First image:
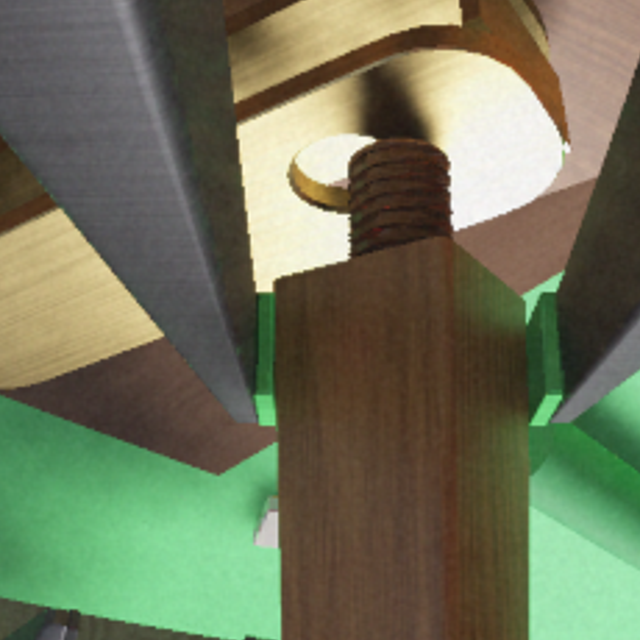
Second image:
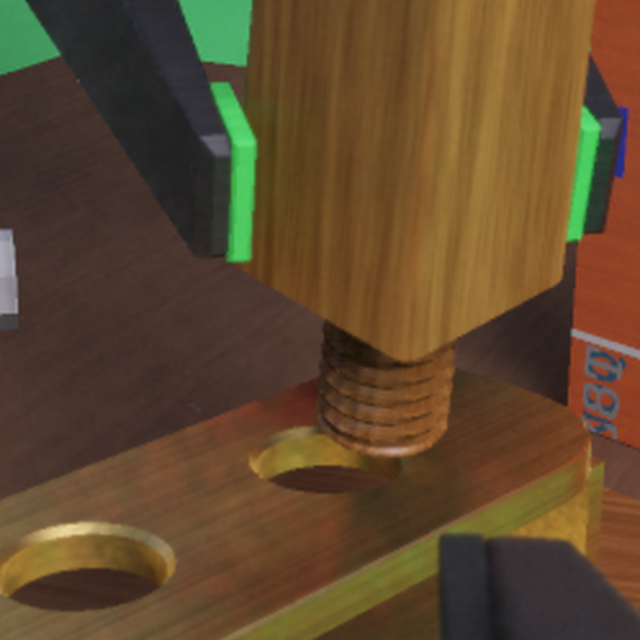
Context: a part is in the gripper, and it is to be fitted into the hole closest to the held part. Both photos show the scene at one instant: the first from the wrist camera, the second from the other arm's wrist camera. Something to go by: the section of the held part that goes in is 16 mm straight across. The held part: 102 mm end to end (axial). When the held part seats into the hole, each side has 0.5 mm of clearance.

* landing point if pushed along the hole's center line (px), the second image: (380, 433)
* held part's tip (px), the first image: (399, 162)
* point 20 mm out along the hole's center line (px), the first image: (348, 280)
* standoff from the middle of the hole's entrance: 0.16 cm

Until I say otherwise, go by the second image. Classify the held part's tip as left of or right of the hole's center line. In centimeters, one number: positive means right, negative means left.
0.60
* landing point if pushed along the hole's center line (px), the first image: (398, 154)

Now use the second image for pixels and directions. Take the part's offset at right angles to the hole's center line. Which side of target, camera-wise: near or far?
Far.

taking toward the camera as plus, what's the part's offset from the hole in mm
-7.1 mm
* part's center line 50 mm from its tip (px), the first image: (407, 487)
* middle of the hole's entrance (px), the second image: (329, 457)

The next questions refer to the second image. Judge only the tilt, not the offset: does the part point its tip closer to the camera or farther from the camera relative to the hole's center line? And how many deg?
farther, 12°

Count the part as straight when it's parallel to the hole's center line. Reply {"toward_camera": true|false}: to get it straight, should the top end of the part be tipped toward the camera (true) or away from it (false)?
{"toward_camera": false}
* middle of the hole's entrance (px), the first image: (347, 176)
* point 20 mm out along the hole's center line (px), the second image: (331, 295)

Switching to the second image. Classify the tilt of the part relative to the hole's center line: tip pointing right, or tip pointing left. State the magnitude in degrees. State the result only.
left, 4°
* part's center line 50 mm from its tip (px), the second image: (421, 31)
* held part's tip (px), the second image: (381, 421)

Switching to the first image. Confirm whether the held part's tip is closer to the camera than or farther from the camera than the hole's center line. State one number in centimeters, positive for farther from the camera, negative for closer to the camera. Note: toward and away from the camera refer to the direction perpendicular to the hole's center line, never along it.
-0.48

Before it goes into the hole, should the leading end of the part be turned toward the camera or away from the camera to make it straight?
away

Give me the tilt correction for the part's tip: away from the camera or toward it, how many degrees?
Away from the camera, 12°
